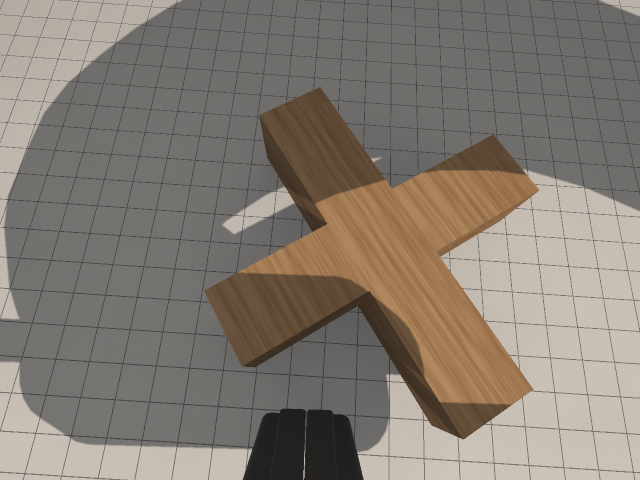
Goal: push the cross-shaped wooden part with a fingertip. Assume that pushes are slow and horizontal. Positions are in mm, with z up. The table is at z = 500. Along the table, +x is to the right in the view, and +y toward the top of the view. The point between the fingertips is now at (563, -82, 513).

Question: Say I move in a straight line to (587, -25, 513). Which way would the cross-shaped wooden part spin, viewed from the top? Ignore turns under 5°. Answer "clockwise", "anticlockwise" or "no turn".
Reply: no turn

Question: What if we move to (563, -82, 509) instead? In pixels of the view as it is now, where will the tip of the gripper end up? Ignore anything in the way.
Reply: (305, 438)
